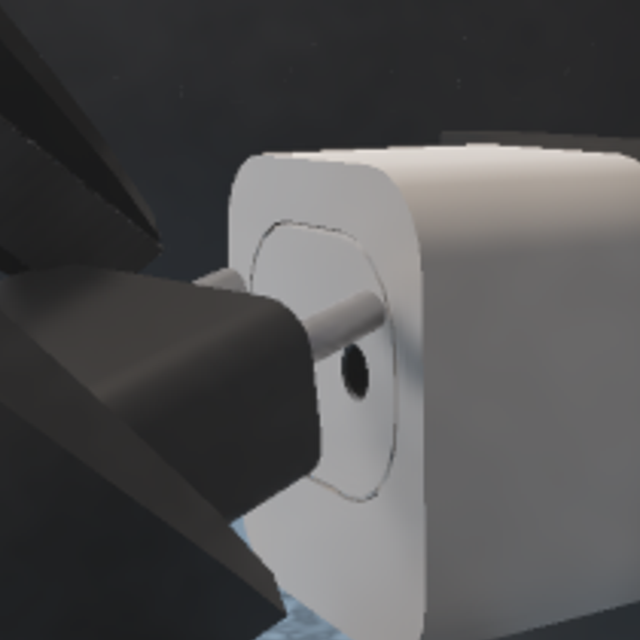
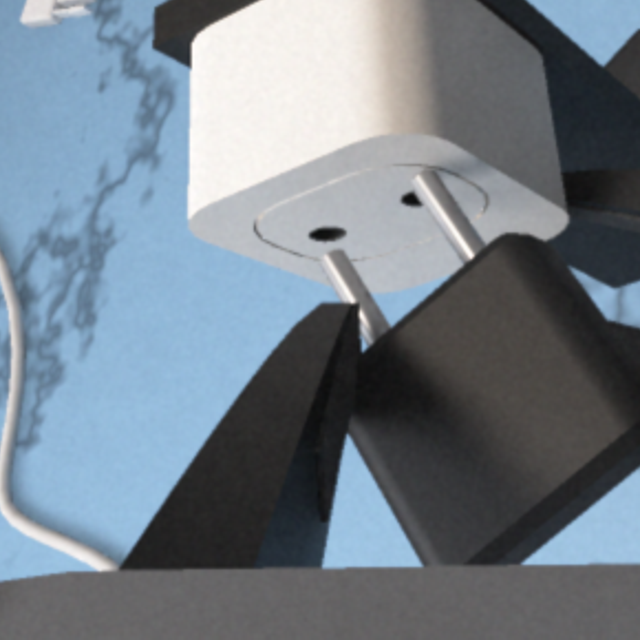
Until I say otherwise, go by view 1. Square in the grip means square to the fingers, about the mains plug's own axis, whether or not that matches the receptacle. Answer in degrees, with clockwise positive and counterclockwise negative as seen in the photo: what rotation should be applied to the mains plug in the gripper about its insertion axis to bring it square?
+27°

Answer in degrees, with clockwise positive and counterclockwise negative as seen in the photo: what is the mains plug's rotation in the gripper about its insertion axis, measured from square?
-27°

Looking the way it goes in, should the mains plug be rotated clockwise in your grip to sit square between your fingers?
Yes

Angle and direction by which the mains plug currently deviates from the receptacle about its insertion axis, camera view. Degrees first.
5° clockwise

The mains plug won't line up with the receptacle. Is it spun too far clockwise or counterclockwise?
It's spun 5° too far clockwise.

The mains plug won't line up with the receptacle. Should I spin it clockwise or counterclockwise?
Spin it 5° counterclockwise.

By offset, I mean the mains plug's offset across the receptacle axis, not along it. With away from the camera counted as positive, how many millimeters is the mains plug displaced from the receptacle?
-8.1 mm

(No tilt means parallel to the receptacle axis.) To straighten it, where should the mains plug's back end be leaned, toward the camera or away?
It should be leaned away from the camera.

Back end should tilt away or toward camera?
away

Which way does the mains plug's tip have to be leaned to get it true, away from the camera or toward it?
Toward

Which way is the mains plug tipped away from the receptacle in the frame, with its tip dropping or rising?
rising

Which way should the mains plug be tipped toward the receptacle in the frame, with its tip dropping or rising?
dropping

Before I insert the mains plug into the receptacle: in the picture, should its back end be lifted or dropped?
Lifted

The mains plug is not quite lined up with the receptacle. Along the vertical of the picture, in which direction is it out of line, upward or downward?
Upward

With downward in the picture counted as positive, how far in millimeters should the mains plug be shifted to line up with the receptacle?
+6.9 mm
